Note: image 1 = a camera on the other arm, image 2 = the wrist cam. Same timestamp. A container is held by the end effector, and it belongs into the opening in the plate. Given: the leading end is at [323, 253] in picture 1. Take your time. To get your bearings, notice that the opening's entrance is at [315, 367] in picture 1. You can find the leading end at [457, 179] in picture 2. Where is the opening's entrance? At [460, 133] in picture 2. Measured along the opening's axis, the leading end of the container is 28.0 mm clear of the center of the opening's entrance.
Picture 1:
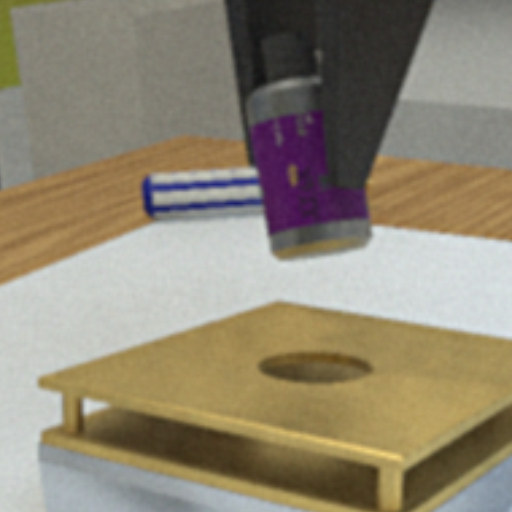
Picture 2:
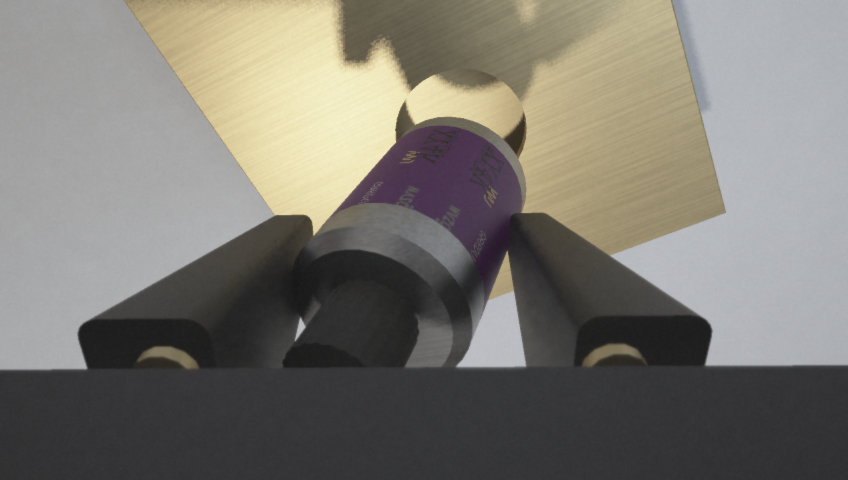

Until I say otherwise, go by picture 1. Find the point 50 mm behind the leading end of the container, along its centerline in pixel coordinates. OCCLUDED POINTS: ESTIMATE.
[289, 49]

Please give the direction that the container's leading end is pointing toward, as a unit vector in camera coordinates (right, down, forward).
[0.16, 0.99, 0.06]

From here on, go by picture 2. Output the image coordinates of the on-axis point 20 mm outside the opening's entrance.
[465, 174]

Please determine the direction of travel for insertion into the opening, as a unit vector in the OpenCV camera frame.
[0.01, -0.53, 0.85]

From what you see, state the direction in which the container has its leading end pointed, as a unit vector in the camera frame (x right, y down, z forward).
[0.31, -0.52, 0.79]

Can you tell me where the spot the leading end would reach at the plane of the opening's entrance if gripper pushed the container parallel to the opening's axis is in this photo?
[452, 122]

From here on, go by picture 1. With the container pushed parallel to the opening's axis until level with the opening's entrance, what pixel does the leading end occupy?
[320, 363]

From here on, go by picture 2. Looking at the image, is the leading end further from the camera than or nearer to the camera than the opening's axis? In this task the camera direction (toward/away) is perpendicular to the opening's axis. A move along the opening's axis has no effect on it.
nearer

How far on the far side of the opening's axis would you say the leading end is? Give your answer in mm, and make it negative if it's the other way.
-3.0

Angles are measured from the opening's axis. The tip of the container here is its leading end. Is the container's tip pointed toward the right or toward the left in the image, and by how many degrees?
Toward the right, 18°

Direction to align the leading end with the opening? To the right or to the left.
right

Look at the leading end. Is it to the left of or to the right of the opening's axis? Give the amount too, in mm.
left, 1.5 mm

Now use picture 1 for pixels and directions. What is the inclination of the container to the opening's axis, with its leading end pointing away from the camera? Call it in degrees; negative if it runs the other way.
-15

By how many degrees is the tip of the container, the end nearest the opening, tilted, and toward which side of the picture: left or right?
11° to the right

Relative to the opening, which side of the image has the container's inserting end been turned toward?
Right
